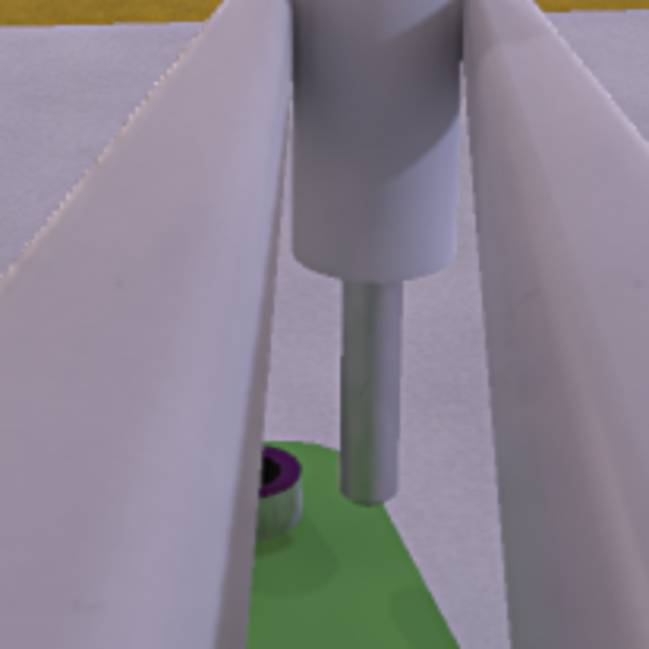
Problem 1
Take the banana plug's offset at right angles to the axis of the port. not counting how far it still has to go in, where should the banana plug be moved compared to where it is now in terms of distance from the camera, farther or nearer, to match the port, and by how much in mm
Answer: farther, 3.8 mm
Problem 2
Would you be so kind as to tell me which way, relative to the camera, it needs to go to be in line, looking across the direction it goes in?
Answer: Away from the camera
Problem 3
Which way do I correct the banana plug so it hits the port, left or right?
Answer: left
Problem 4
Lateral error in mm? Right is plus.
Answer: 8.0 mm
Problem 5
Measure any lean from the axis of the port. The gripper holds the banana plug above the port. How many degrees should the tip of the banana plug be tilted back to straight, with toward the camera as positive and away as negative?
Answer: -3°
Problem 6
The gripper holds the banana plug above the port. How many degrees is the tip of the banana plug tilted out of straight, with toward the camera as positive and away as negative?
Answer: +3°
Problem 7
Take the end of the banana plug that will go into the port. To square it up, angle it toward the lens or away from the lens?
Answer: Away from the lens
